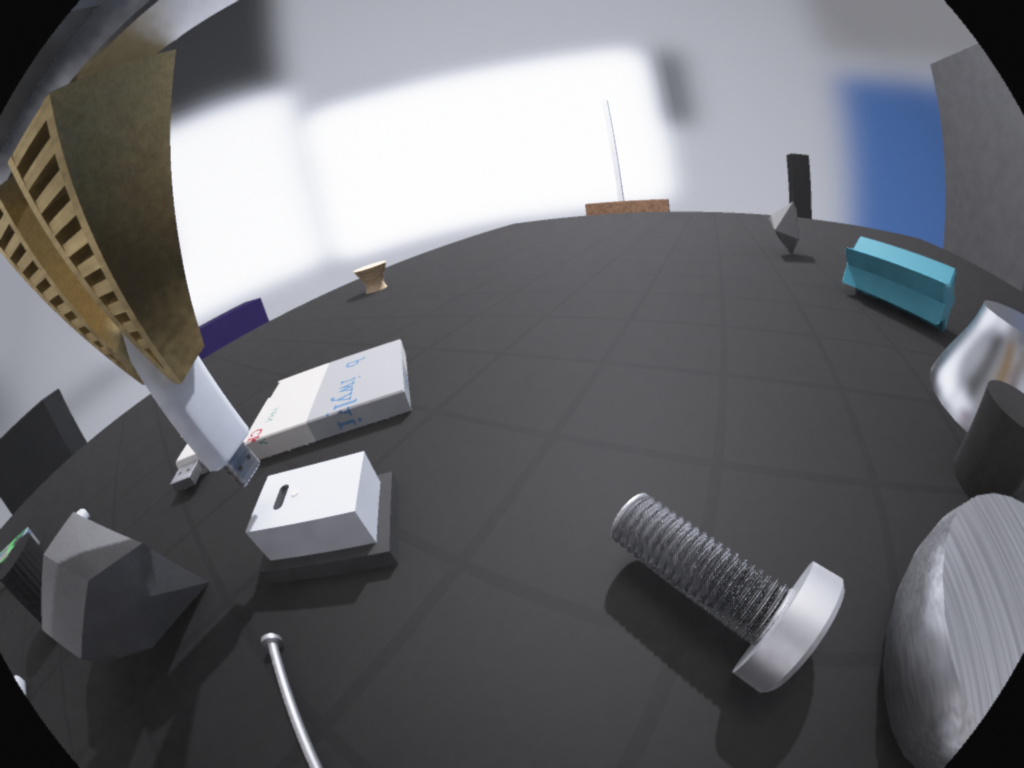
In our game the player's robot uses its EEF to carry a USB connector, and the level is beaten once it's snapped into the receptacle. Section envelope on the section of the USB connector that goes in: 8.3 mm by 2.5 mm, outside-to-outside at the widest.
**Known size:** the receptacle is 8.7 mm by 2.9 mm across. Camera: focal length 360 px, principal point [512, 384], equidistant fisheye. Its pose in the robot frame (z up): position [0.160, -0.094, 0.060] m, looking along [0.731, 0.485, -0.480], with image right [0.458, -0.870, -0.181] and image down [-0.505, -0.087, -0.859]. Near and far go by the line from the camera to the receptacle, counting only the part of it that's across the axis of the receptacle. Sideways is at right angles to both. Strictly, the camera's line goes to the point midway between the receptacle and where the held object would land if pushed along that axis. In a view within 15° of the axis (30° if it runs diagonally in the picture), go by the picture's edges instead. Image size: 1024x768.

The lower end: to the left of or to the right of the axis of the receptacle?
left
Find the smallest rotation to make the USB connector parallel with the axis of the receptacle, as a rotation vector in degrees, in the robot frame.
[8, 7, 0]
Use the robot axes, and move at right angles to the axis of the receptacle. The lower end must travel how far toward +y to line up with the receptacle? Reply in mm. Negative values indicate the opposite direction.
-0.8
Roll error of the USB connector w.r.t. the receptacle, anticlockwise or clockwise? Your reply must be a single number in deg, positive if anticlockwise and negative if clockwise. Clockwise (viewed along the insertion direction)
-13.2
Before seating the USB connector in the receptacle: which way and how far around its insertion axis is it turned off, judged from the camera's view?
clockwise 13.2°
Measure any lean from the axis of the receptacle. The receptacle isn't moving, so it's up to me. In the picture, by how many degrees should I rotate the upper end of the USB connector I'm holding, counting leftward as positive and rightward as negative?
-8.1°
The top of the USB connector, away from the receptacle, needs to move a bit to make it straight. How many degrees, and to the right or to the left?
8.1° to the right
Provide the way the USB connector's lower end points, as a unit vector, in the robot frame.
[0.12, -0.13, -0.98]
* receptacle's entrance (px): [281, 496]
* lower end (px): [251, 474]
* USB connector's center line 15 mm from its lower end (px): [207, 421]
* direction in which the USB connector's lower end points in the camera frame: [0.35, 0.79, 0.50]
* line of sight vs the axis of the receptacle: 59.8 degrees
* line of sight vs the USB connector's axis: 71.8 degrees
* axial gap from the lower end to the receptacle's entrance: 8.8 mm
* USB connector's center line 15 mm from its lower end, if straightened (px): [216, 417]
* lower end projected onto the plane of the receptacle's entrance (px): [271, 503]
